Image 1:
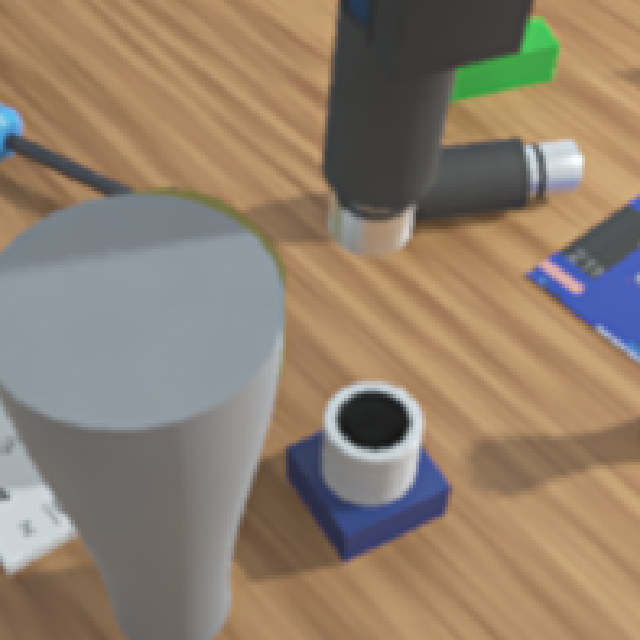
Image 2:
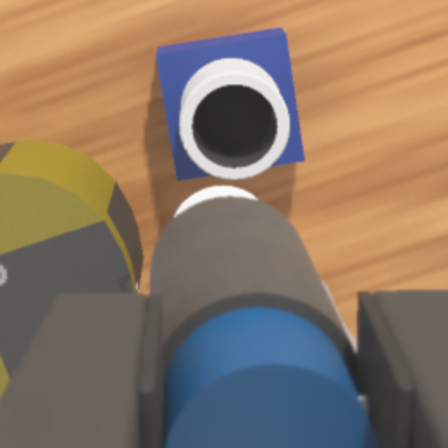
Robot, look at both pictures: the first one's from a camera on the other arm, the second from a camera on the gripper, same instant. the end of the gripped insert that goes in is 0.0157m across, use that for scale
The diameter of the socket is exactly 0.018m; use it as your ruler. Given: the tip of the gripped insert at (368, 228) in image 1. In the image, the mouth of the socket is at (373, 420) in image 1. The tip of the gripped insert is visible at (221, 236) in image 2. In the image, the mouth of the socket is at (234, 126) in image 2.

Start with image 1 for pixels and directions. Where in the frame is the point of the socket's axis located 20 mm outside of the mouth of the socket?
(379, 367)
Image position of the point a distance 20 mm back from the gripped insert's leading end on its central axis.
(380, 153)
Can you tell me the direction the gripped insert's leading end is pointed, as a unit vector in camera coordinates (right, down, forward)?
[-0.03, 0.55, 0.84]
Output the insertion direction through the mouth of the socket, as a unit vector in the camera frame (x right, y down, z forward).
[0.01, 0.57, 0.82]
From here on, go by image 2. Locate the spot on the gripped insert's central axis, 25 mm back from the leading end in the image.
(234, 295)
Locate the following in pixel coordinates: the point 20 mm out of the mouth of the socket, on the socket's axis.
(239, 149)
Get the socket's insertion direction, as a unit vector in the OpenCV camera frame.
[0.01, -0.16, 0.99]
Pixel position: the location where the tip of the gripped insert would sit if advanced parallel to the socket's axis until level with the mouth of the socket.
(213, 144)
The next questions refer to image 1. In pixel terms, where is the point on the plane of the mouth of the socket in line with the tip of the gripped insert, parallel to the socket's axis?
(351, 410)
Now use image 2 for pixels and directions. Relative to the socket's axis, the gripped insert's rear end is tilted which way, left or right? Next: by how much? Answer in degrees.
1.9 degrees right
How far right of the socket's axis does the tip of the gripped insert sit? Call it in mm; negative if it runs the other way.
-4
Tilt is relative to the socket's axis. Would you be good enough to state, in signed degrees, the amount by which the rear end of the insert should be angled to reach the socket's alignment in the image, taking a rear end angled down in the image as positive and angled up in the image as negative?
+1.7°
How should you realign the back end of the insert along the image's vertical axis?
Tilt it down
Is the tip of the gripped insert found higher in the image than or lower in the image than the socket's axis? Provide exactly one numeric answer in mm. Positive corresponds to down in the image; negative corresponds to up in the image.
4
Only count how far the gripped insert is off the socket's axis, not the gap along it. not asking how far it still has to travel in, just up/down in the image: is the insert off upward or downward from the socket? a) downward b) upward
a
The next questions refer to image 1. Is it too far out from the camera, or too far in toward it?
Too far out from the camera, 2 mm.
